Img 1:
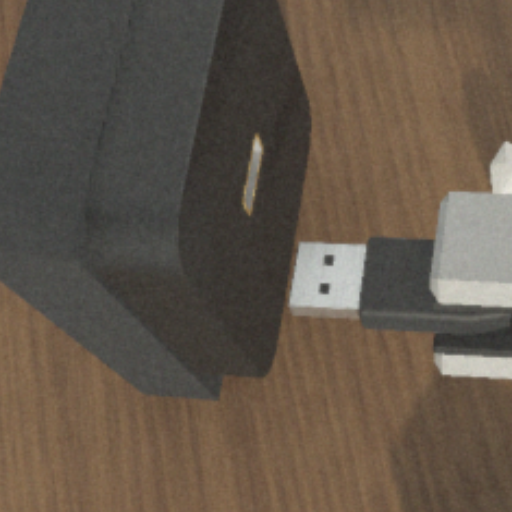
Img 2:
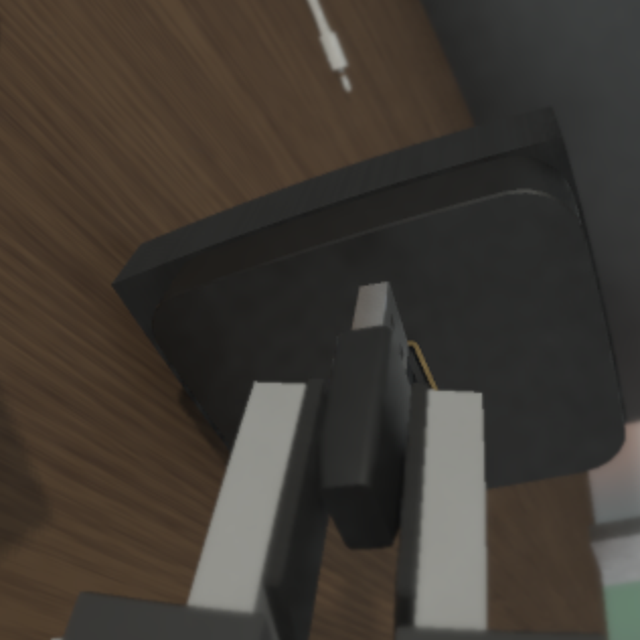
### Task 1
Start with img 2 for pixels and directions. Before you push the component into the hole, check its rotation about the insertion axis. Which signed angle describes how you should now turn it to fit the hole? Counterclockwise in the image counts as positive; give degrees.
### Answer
+7°

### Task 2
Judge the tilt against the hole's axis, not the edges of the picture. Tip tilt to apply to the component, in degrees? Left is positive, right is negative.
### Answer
-2°

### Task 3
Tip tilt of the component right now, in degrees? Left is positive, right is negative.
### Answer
+2°

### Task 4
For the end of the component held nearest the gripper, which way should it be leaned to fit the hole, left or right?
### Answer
left

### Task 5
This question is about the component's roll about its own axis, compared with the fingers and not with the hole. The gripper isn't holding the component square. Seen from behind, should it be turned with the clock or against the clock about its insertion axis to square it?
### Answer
It should be turned with the clock.

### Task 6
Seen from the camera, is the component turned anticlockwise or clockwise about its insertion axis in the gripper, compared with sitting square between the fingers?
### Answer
Anticlockwise

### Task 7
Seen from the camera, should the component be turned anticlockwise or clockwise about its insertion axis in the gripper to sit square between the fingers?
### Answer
Clockwise

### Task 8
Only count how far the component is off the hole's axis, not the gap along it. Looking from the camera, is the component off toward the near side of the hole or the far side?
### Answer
Near side

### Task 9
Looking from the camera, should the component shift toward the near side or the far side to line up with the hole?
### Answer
Far side

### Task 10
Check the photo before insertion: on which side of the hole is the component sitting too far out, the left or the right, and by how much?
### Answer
The left, 5.6 mm

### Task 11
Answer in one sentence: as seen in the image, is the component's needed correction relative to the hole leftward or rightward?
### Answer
Its needed correction is rightward.
